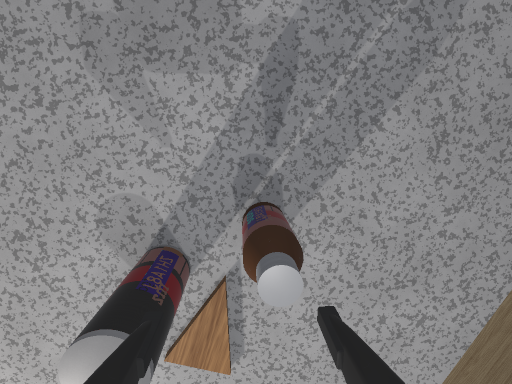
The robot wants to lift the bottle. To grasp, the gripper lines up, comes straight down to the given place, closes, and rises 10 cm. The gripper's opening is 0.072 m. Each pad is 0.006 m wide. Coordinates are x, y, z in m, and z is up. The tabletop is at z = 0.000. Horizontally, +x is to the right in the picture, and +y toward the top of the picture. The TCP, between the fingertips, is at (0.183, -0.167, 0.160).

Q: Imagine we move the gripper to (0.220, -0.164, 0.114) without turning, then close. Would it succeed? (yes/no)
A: no

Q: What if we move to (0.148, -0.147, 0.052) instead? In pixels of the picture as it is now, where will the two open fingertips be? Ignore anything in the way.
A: (154, 214) and (241, 213)

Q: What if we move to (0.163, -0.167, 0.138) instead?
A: (136, 293) and (269, 290)

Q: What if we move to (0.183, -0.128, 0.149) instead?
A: (165, 230) and (314, 228)

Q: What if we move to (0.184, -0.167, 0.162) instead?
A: (164, 320) and (318, 315)

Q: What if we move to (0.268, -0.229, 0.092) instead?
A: (305, 328) and (396, 325)

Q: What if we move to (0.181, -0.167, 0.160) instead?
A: (160, 319) and (312, 314)

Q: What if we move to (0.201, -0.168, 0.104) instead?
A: (214, 264) and (320, 261)
